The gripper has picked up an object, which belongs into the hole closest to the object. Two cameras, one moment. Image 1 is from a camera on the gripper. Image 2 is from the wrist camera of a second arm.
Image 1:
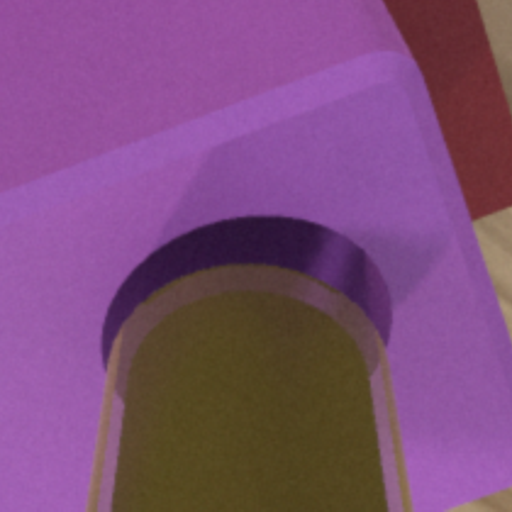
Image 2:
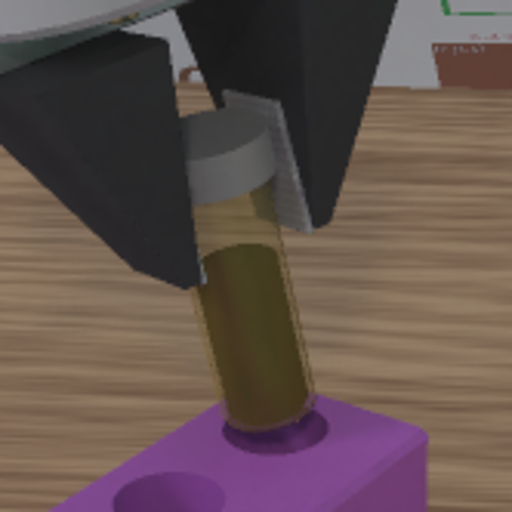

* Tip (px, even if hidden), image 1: [248, 372]
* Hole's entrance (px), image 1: [248, 335]
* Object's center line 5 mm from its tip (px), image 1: [248, 429]
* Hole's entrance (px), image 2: [275, 428]
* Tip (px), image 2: [270, 409]
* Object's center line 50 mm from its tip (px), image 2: [209, 157]
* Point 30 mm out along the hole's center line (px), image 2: [268, 280]
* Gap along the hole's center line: 0.40 cm
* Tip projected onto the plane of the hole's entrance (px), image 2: [270, 428]
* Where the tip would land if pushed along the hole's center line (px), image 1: [239, 328]
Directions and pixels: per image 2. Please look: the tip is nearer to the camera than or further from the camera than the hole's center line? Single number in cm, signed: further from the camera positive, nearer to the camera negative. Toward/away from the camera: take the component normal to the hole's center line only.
0.02
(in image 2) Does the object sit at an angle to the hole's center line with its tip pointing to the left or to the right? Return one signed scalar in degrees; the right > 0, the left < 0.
9.2
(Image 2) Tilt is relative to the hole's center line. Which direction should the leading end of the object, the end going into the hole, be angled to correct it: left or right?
left
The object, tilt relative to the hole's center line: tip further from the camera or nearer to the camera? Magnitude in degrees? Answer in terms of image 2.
Further, 1.1°
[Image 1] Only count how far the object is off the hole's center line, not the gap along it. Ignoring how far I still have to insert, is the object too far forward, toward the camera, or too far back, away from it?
It's too far forward.
